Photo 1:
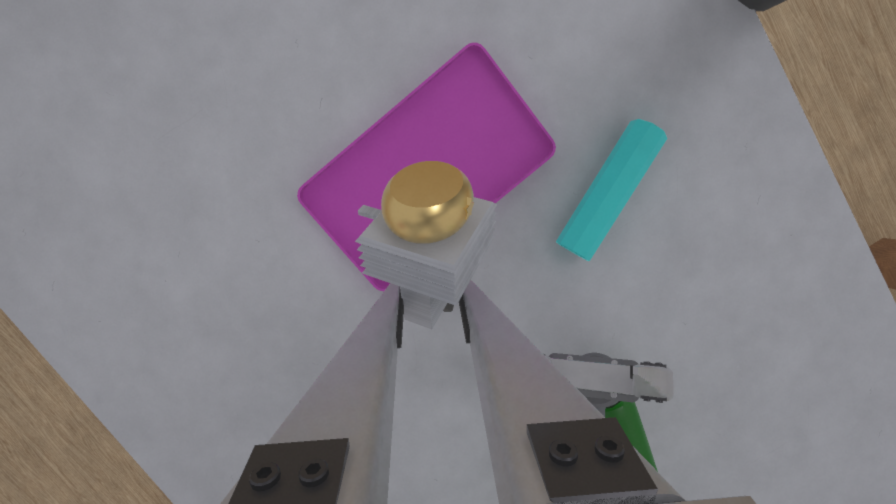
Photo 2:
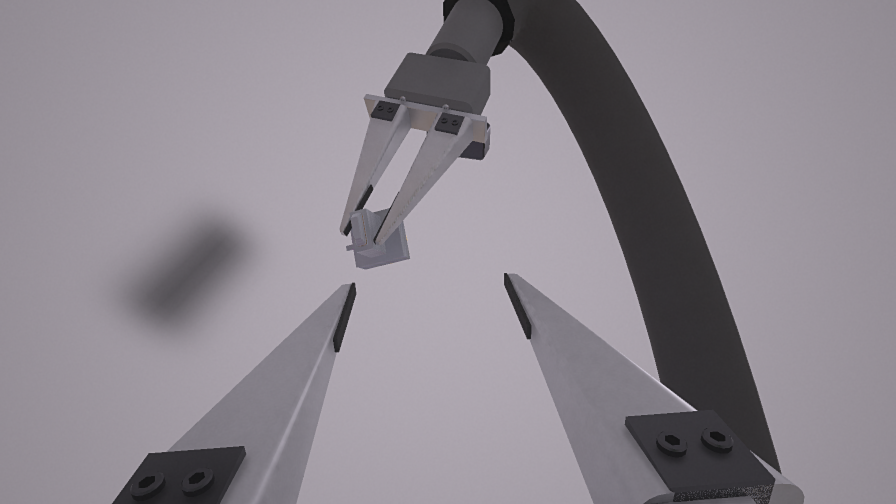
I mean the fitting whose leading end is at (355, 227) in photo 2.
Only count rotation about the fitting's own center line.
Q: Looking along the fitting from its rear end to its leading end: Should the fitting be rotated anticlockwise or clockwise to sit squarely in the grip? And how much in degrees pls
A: 28° anticlockwise

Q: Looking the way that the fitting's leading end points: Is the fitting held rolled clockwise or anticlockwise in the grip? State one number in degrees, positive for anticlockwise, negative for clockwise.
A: -28

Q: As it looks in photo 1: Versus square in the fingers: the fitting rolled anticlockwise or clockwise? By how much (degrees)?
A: 28° clockwise
